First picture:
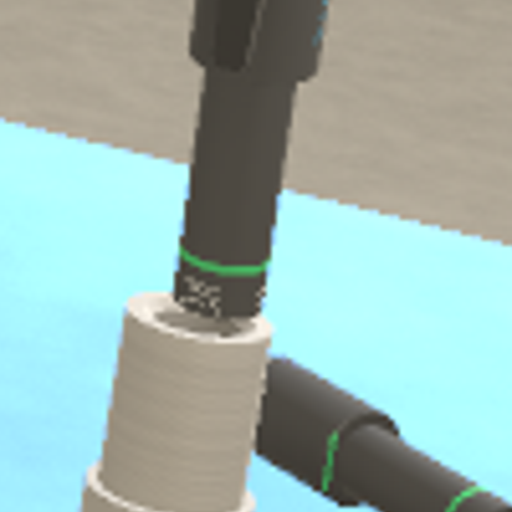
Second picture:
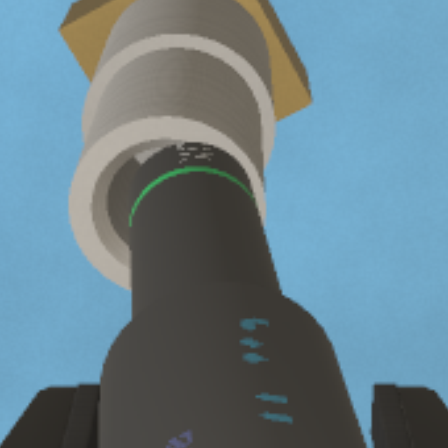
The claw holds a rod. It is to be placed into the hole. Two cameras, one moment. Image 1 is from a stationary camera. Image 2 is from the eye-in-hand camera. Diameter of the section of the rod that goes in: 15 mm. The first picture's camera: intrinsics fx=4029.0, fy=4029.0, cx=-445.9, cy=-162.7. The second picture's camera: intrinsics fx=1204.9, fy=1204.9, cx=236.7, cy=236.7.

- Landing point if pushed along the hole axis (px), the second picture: [192, 187]
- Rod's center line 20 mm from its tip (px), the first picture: [234, 189]
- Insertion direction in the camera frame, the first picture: [-0.12, 0.97, 0.22]
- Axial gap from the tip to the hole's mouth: 4.3 mm
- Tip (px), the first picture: [217, 301]
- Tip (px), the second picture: [191, 200]
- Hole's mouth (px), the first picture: [199, 316]
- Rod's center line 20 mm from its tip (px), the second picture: [202, 274]
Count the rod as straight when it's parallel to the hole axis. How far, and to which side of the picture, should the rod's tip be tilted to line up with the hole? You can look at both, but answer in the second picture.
6° to the right
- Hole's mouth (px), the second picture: [167, 210]
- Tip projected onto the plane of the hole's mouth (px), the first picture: [213, 325]
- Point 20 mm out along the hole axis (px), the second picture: [157, 282]
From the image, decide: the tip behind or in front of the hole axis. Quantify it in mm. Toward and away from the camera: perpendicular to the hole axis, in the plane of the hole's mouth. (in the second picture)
3.4 mm in front
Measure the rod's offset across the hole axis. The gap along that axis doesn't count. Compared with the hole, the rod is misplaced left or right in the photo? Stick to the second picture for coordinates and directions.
Right
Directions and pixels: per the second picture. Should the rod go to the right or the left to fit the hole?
It should go to the left.
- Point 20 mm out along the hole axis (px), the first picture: [218, 202]
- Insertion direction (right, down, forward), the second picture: [0.00, -0.41, 0.91]
